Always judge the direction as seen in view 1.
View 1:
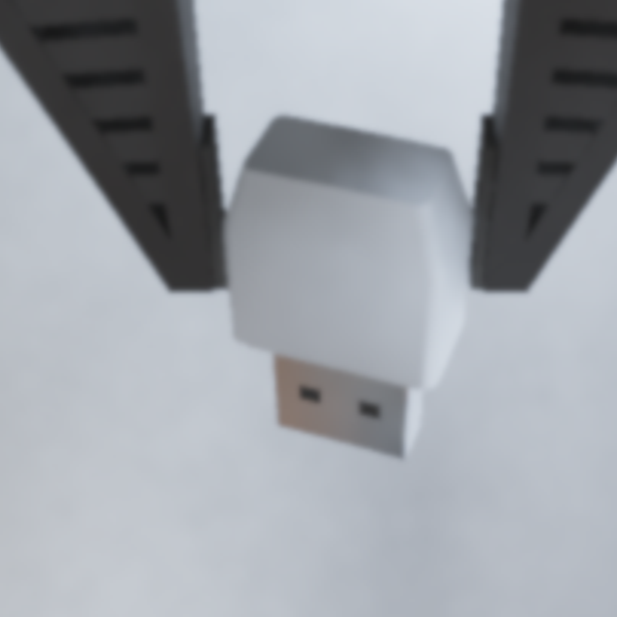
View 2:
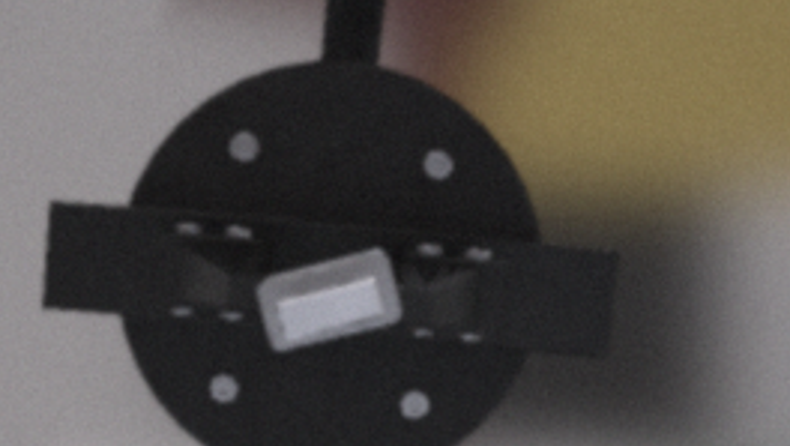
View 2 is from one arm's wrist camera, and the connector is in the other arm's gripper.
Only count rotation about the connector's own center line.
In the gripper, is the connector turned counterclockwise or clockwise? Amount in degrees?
clockwise, 19°
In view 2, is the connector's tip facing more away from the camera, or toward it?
toward
